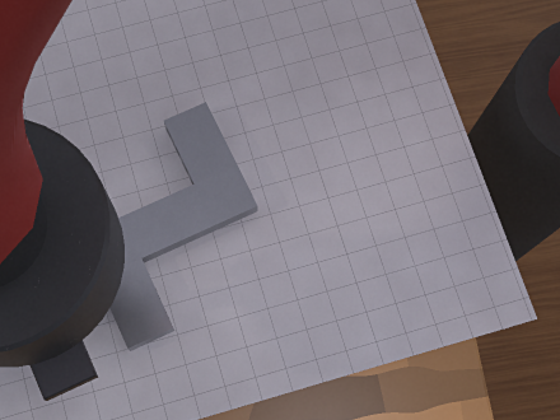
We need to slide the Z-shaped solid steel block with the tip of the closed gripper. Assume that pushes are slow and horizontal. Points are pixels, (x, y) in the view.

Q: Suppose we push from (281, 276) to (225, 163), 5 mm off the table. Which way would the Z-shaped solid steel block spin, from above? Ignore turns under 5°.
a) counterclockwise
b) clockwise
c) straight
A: a
